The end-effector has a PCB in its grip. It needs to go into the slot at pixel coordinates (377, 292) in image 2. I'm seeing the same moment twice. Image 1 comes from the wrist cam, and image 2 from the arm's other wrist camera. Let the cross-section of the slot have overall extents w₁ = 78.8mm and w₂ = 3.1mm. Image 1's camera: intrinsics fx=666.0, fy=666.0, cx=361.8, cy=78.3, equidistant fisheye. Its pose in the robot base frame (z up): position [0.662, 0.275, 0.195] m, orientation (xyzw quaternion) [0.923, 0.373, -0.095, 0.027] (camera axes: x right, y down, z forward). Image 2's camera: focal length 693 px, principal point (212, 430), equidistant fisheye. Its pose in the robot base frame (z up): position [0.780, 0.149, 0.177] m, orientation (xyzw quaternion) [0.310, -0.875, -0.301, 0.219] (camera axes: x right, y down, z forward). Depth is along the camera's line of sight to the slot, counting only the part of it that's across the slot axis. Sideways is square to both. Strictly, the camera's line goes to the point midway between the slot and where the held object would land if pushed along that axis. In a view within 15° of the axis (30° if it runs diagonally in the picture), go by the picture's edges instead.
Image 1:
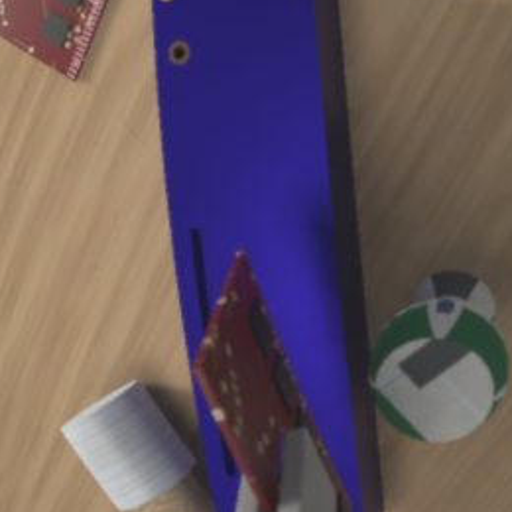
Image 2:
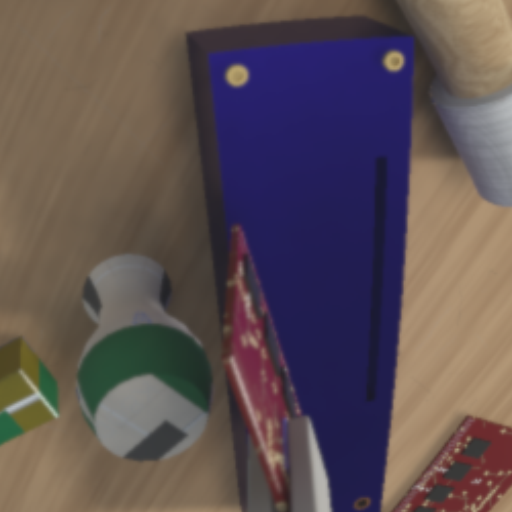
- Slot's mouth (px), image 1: (212, 361)
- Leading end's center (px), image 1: (298, 390)
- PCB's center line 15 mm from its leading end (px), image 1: (296, 424)
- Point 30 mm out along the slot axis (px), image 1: (164, 403)
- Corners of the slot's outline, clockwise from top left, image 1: (190, 229), (199, 229), (236, 475), (226, 474)
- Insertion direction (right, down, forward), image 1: [0.20, 0.02, 0.98]
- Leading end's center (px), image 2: (284, 370)
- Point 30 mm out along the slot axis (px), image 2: (423, 357)
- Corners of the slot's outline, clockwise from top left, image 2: (375, 158), (387, 157), (375, 399), (365, 401)
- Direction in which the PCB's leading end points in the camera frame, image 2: [0.05, -0.61, 0.79]
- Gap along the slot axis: 22.1 mm
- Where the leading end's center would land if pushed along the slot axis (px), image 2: (261, 320)
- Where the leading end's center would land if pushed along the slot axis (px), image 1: (321, 357)

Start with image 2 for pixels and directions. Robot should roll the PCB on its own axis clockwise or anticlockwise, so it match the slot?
clockwise

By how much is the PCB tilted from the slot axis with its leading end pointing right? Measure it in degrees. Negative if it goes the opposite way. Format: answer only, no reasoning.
+10

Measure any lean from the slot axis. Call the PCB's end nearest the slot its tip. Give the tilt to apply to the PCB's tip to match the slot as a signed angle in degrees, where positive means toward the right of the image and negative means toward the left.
-10°

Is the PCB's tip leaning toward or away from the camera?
It's leaning away from the camera.

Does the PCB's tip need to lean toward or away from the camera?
It needs to lean toward the camera.

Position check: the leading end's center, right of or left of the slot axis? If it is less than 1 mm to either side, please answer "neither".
Left

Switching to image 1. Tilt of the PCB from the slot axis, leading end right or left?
Left

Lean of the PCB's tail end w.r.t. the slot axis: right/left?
Right
